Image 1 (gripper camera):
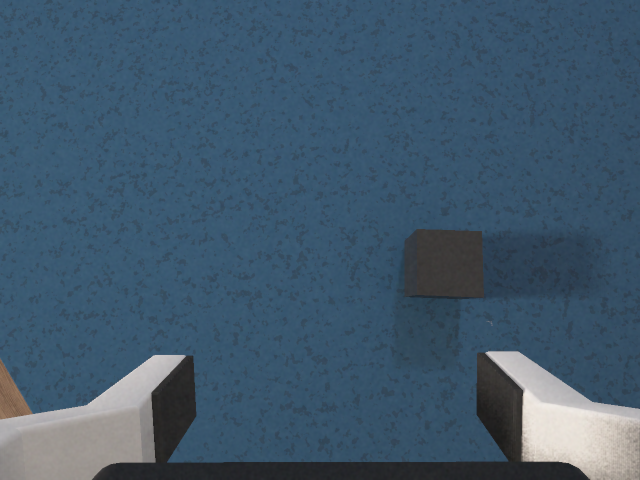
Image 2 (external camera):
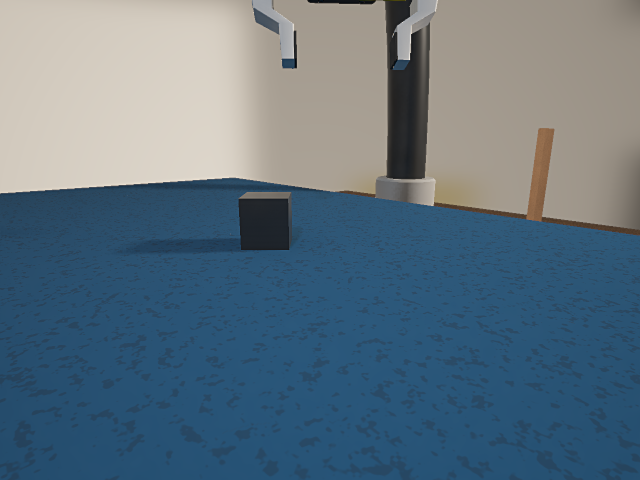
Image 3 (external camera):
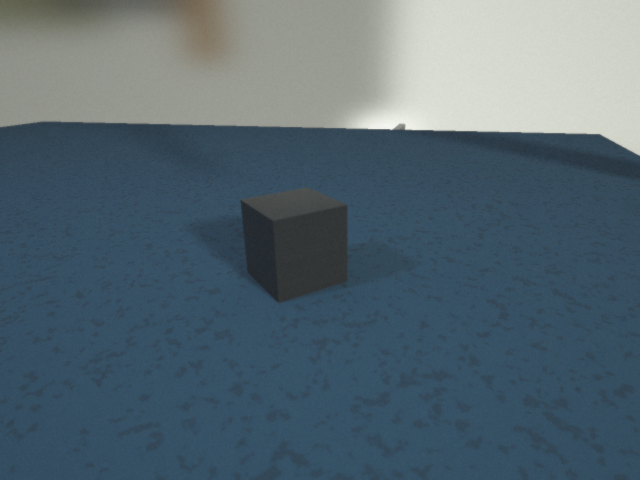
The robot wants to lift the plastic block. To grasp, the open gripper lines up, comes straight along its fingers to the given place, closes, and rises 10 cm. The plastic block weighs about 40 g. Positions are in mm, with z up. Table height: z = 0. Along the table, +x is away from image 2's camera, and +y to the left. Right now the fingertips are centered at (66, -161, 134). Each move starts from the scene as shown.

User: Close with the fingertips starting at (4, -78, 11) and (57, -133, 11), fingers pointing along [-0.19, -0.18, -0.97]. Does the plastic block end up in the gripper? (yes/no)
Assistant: yes

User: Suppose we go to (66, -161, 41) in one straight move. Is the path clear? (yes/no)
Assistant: yes

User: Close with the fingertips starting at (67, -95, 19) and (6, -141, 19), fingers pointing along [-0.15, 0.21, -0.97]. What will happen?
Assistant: It slips out as the fingers close.

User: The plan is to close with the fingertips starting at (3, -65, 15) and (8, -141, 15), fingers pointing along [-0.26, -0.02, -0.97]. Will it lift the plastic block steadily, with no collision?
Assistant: Yes.

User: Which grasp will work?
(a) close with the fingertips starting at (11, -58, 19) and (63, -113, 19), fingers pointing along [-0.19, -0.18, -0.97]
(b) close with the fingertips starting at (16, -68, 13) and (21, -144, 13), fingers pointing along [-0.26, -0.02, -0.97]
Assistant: (b)

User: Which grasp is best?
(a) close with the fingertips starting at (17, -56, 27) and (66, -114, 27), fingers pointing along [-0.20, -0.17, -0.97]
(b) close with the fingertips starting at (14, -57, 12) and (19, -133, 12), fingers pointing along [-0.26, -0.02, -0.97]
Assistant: (b)

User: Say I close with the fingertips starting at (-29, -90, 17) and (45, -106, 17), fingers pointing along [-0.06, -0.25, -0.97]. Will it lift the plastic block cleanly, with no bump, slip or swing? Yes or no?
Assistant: Yes

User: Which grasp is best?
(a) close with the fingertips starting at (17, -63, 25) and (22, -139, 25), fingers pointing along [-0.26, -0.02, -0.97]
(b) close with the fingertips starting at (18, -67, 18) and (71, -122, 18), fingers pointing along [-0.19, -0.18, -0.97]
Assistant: (a)
